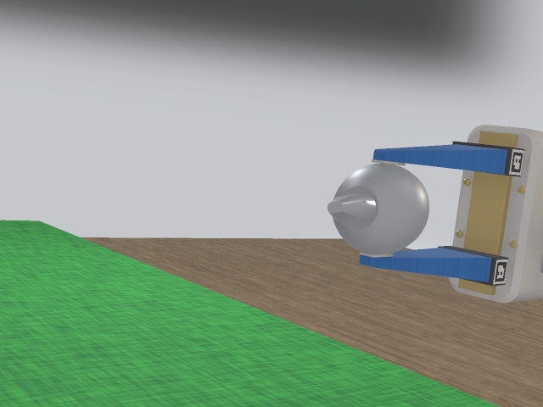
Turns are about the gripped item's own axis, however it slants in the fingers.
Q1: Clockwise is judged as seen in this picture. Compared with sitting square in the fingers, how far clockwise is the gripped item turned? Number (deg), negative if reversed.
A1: -15
